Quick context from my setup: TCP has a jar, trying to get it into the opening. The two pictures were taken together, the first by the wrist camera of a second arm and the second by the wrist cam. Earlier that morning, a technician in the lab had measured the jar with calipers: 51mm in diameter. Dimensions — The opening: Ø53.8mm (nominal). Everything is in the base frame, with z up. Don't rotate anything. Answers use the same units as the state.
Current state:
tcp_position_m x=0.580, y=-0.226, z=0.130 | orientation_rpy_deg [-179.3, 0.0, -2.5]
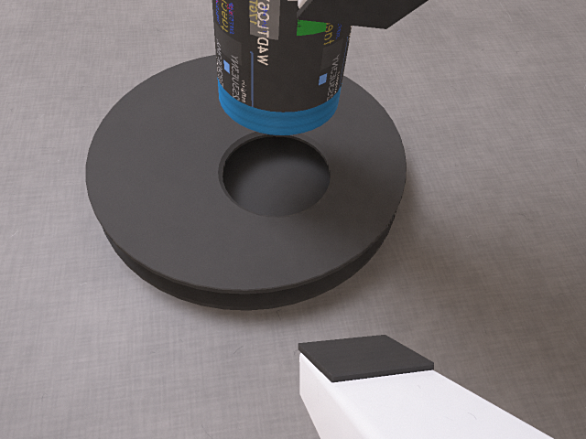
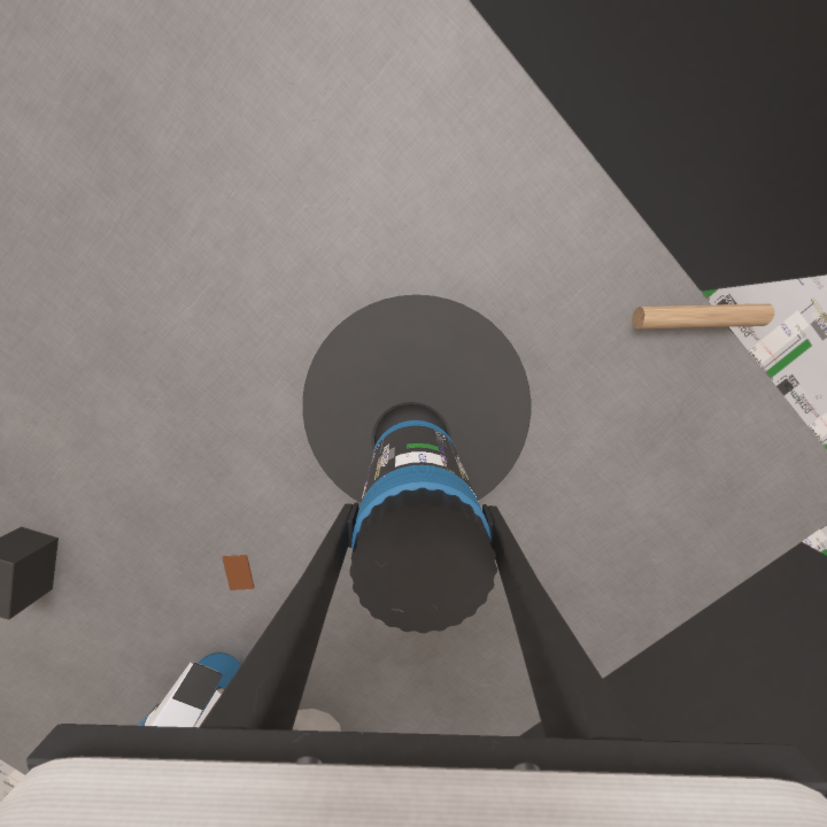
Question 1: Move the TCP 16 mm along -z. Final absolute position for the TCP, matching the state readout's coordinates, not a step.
x=0.580, y=-0.226, z=0.114
